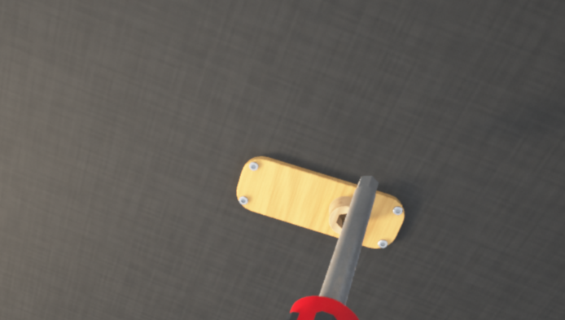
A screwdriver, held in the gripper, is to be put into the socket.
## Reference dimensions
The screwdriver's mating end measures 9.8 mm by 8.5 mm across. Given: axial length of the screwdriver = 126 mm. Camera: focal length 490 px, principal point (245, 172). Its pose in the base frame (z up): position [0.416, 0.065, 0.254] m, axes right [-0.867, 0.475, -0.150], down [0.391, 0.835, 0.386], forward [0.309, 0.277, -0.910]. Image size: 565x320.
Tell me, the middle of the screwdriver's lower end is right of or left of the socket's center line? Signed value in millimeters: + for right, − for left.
+13.7
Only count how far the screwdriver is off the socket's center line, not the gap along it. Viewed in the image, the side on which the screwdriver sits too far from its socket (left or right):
Right
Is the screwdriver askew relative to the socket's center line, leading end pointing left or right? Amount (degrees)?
14.9 degrees right
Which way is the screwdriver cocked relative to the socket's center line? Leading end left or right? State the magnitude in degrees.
14.9 degrees right
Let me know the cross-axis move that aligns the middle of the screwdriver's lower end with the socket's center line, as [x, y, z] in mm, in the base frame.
[21.3, 22.0, 0.0]
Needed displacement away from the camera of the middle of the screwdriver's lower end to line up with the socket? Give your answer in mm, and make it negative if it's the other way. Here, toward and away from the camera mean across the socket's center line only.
+27.3
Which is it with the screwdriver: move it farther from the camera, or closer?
Move it farther from the camera, 27.3 mm.
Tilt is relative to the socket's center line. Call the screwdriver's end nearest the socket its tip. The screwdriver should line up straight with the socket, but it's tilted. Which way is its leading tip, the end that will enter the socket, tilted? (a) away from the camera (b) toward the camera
b
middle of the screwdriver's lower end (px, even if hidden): (368, 182)
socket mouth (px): (345, 221)
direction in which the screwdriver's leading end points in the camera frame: [0.36, -0.54, 0.76]
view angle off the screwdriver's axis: 35.5 degrees
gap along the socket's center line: 14.4 mm
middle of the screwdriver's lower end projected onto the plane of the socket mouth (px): (366, 171)
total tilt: 17.4 degrees
